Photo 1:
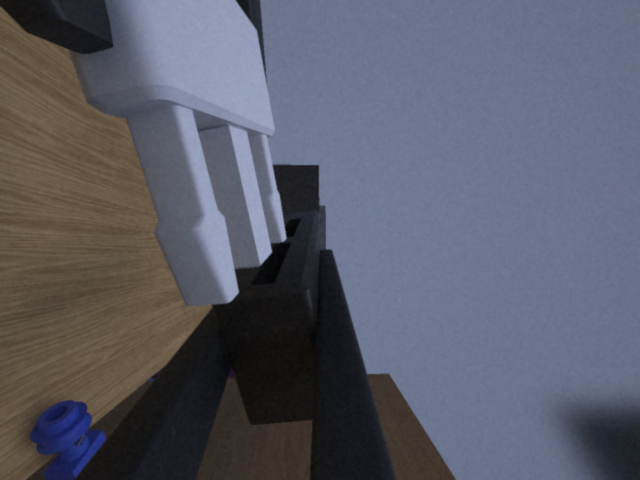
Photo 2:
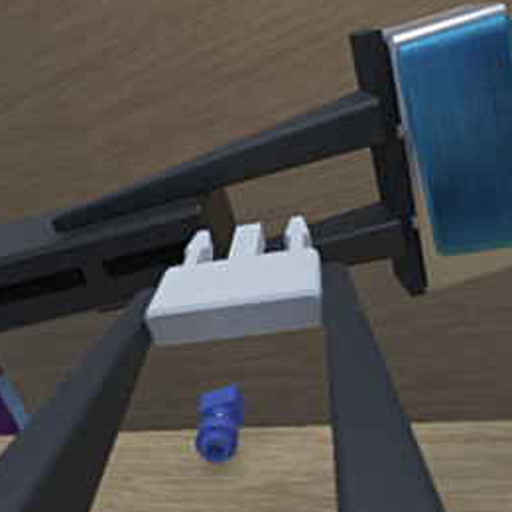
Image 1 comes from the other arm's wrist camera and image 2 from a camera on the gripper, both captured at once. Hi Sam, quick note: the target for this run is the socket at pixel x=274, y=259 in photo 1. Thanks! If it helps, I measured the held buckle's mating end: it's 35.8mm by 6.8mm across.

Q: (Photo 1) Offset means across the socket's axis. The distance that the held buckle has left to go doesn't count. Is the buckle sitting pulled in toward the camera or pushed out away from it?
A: Pulled in toward the camera, 36.4 mm.
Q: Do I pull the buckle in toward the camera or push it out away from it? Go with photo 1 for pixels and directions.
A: Push it out away from the camera, 36.4 mm.
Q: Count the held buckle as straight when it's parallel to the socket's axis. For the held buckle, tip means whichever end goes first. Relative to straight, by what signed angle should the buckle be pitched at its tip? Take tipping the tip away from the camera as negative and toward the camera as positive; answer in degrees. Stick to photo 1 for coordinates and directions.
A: -2°
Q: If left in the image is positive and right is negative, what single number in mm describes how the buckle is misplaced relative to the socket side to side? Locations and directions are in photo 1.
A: +5.9 mm
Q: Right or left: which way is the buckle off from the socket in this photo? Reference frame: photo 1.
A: It's off to the left.
